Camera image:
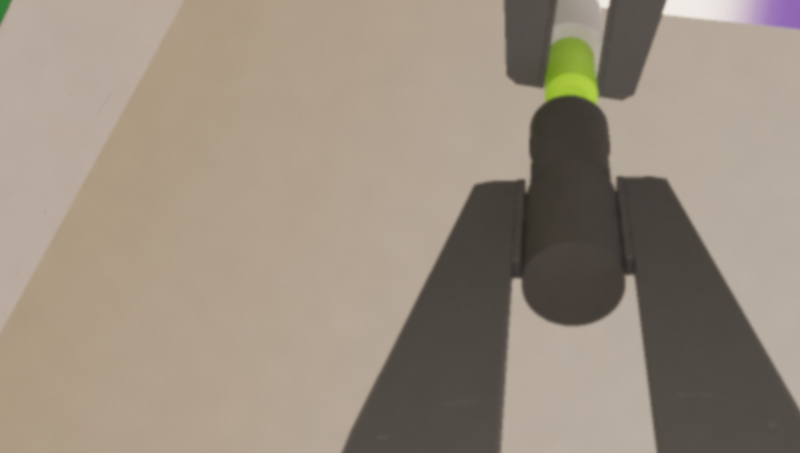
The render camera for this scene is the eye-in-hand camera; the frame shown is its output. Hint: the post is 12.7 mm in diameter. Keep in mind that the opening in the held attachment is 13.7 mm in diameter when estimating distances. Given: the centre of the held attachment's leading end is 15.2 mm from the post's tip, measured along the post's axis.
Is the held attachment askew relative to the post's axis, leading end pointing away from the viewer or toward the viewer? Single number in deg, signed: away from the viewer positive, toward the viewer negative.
-1
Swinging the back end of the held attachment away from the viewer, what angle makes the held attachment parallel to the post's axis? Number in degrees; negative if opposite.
-1
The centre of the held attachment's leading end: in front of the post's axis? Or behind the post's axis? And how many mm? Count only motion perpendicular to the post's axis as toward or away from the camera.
0.2 mm in front
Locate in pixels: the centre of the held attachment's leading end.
[569, 129]
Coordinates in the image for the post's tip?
[571, 101]
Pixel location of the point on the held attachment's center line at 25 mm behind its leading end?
[570, 189]
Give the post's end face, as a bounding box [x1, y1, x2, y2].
[553, 84, 589, 117]
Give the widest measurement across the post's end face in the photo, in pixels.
37
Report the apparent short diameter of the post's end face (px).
33
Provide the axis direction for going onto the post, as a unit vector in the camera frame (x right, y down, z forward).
[-0.02, -0.42, 0.91]
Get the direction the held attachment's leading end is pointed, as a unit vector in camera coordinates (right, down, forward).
[-0.02, -0.43, 0.90]
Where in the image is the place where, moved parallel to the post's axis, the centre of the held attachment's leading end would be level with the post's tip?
[568, 100]
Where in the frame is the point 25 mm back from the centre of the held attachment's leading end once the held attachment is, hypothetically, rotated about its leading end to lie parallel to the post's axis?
[570, 187]
